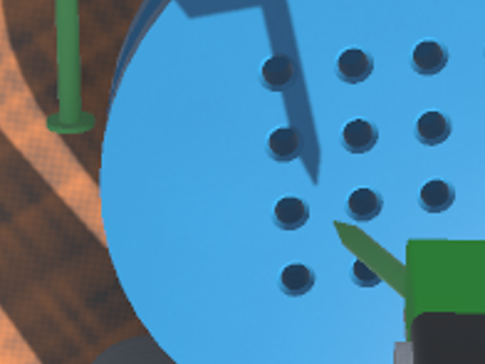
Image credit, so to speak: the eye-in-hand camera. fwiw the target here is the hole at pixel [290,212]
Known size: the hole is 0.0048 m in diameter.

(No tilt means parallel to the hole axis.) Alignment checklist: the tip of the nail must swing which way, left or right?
right

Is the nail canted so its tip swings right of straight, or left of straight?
Left

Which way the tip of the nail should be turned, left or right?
It should be turned to the right.

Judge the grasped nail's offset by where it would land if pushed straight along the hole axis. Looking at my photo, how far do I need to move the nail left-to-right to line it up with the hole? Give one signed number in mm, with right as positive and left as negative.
-6.5 mm

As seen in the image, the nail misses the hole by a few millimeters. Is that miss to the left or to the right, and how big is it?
To the right, 6.5 mm

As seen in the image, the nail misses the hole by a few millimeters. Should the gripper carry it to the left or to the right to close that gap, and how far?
To the left, 6.5 mm

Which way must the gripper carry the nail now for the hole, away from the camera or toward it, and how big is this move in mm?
Toward the camera, 1.4 mm.

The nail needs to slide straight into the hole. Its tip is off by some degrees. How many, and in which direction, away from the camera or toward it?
5 degrees, toward the camera.
